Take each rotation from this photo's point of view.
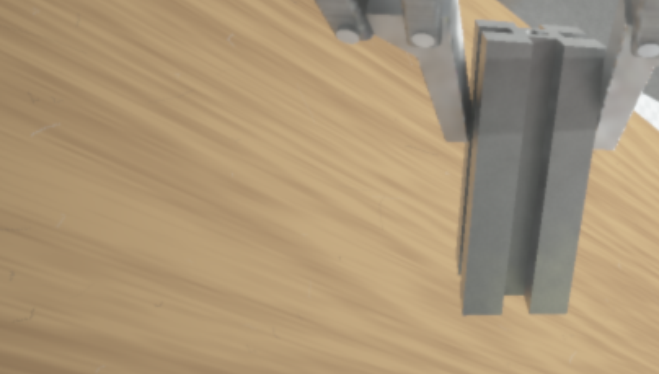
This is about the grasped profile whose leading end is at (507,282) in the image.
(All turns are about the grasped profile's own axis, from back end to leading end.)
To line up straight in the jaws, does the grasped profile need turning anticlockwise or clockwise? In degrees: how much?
Clockwise, 11 deg
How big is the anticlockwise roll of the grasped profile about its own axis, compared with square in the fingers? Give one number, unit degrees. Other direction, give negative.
11
